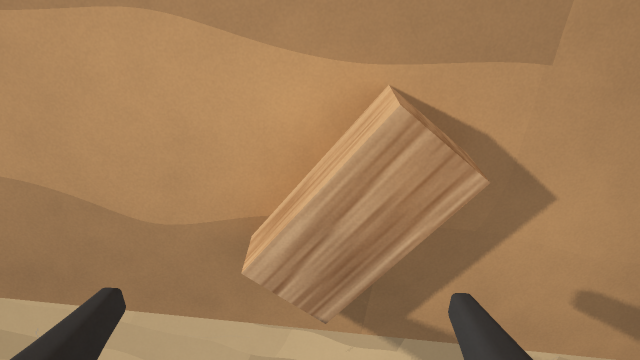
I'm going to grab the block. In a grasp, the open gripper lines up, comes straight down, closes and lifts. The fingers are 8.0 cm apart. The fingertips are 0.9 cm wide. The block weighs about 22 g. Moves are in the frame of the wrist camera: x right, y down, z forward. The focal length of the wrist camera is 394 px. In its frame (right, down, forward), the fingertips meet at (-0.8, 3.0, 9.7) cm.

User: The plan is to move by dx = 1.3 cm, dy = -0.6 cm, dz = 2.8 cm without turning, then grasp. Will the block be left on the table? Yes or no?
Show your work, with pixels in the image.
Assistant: Open fingertips: (207, 252) and (461, 256)
Their height above the table: 0.6 cm
Way in: clear.
The fingers overlap it by 1.2 cm from their tips.
Width at the pads: 4.0 cm
Once gripped, the pads press on it about 15° from head-on.
Weight: about 22 g
Center of mass: (354, 213), 2.1 cm horizontally from the middle of where it's gripped
The pads can hold that.
Answer: No

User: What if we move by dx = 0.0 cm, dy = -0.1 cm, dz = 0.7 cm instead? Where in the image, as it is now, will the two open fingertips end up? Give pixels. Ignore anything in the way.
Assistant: (137, 286) and (440, 291)

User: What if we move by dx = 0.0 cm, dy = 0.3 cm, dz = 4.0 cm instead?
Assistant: (181, 274) and (411, 277)

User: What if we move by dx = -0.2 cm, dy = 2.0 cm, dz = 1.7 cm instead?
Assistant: (146, 350) and (423, 355)

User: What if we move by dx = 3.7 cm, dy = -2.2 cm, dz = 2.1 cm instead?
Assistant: (281, 205) and (549, 208)

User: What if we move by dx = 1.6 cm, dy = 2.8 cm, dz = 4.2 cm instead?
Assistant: (229, 342) and (457, 345)
